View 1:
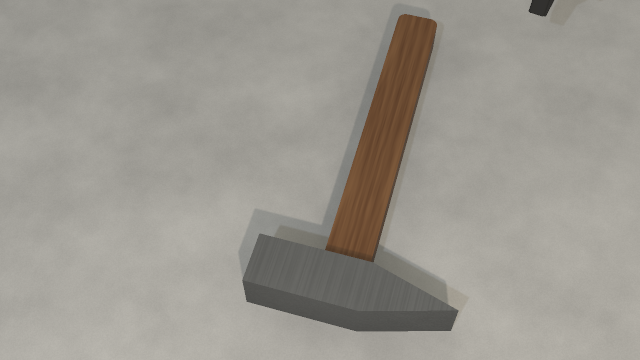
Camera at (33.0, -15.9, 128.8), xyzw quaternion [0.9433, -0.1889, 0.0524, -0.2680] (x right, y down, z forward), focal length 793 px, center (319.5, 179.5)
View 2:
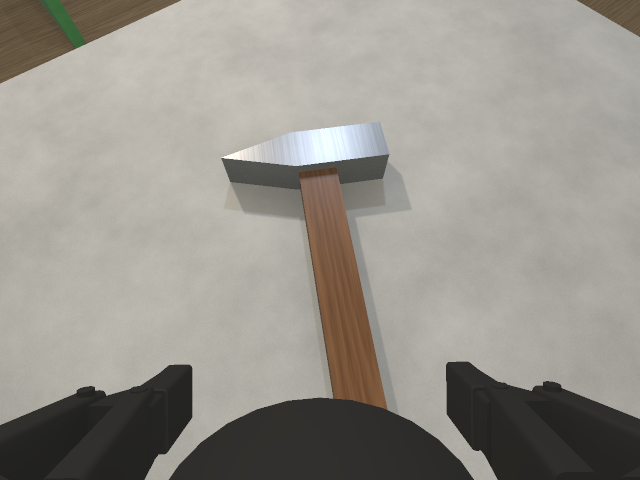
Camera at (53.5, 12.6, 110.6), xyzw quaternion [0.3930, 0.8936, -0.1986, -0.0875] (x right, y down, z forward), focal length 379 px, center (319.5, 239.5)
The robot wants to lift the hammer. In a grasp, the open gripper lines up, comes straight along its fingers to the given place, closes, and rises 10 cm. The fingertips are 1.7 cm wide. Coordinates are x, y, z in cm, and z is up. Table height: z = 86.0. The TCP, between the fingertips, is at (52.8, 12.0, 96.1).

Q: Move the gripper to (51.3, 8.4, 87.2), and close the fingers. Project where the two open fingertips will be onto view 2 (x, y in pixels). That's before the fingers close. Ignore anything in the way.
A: (220, 338) and (367, 336)

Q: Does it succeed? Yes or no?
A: No

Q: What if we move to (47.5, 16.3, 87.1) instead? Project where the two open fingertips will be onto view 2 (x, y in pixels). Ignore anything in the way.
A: (358, 382) and (513, 380)

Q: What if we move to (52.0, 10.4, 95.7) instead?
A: (186, 344) and (420, 342)

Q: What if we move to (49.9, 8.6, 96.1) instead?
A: (197, 273) and (419, 271)

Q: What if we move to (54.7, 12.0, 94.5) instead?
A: (168, 432) and (405, 429)
